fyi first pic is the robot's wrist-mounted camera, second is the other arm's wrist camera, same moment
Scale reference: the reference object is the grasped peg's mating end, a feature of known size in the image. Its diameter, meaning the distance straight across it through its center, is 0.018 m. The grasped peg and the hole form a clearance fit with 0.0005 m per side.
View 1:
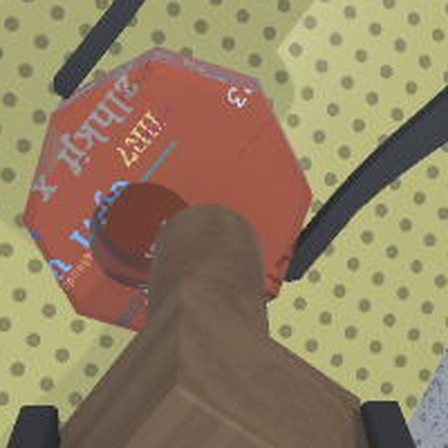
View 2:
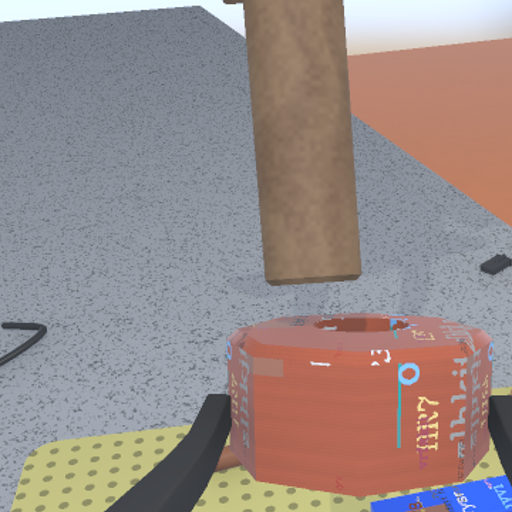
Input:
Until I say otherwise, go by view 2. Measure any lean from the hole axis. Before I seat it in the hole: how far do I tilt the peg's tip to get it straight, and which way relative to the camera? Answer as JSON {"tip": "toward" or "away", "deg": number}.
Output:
{"tip": "away", "deg": 6}
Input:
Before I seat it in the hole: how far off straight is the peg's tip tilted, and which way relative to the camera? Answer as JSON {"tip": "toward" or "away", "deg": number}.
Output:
{"tip": "toward", "deg": 6}
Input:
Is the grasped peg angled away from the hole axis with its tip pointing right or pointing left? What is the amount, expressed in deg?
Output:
4 deg right
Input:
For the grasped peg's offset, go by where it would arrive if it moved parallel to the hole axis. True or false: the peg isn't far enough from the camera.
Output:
True
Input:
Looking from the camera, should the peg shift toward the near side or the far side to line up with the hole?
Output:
Far side
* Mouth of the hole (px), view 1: (143, 236)
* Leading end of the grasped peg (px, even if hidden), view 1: (207, 253)
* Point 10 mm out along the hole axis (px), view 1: (140, 251)
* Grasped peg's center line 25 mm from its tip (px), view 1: (206, 315)
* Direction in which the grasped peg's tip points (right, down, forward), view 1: [-0.01, -0.43, 0.90]
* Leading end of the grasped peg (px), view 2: (314, 283)
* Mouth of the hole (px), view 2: (360, 324)
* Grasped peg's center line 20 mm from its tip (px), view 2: (306, 174)
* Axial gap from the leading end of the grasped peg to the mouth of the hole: 8.7 mm
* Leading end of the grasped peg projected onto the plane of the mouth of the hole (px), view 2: (314, 329)
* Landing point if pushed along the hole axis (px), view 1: (207, 240)
